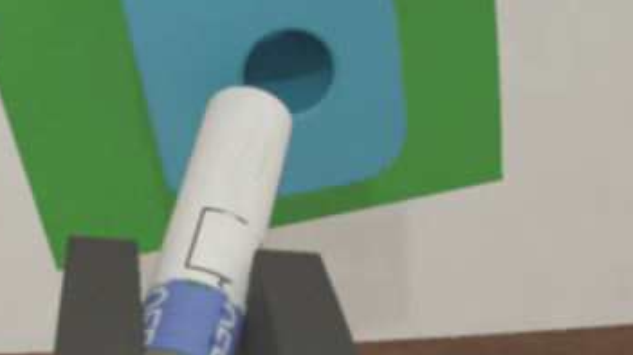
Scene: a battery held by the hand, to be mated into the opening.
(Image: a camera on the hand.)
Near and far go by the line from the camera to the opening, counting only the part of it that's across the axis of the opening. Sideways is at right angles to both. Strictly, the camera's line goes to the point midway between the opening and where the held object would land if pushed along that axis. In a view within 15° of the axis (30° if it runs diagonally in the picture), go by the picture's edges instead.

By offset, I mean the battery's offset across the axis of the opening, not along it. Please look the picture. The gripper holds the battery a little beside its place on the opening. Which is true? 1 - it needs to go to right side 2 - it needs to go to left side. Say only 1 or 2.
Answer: 1
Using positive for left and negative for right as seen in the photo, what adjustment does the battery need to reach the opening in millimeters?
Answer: -9 mm
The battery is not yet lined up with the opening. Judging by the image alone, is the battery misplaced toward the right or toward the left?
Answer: Toward the left
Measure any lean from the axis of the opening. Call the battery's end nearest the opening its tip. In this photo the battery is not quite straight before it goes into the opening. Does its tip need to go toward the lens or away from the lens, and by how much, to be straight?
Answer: Away from the lens, 11°
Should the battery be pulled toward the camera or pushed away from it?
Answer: pulled
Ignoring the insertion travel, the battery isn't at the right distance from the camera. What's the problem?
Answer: It's too far from the camera.
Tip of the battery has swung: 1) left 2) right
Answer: 2
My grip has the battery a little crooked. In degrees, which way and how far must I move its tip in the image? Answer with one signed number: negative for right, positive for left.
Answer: 24°
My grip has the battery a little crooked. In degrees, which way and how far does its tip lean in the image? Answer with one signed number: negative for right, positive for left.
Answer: -24°
